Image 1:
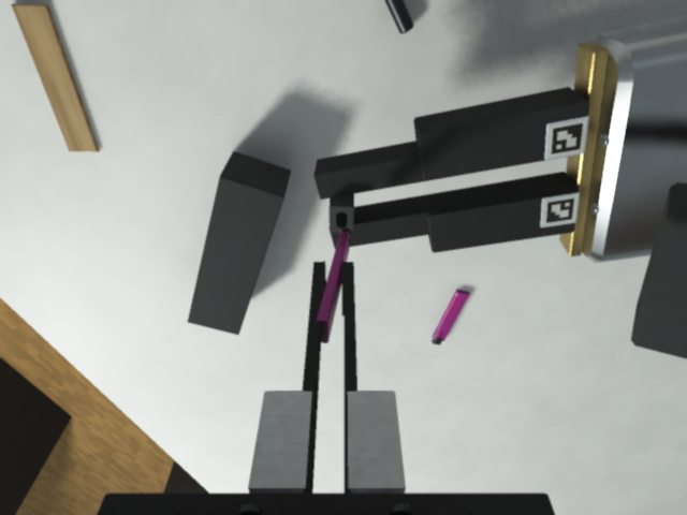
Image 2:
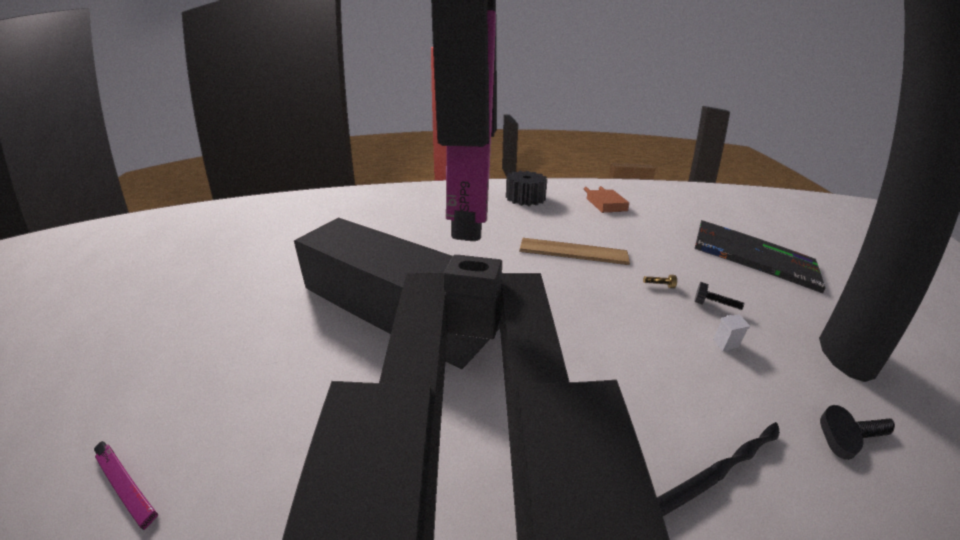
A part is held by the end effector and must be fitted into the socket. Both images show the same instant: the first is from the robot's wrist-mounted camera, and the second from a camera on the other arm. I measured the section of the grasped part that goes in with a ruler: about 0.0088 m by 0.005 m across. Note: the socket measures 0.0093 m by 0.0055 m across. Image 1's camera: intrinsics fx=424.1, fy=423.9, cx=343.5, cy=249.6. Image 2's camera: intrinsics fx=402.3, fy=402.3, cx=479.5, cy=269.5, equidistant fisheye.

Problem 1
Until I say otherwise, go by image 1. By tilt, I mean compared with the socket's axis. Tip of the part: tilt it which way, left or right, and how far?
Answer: 7.8° to the left
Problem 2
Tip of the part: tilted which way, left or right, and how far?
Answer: 7.8° to the right
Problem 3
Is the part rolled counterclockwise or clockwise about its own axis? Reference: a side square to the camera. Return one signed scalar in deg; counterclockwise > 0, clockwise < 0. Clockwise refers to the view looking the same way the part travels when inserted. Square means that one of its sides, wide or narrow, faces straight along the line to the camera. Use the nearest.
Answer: 11.3
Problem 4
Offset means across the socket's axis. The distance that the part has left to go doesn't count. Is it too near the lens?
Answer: No
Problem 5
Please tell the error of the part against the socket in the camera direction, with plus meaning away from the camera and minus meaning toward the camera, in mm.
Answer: +2 mm
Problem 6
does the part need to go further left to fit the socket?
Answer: yes
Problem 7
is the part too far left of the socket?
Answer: no
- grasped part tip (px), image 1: [346, 235]
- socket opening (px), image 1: [341, 220]
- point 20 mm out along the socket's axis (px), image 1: [341, 244]
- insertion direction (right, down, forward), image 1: [0.01, -0.60, 0.80]
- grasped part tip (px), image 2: [466, 237]
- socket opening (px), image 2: [473, 266]
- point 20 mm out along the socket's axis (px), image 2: [472, 204]
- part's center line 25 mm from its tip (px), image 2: [468, 149]
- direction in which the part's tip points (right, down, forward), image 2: [-0.04, 0.91, 0.42]
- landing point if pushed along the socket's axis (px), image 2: [466, 269]
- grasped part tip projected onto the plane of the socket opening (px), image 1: [346, 222]
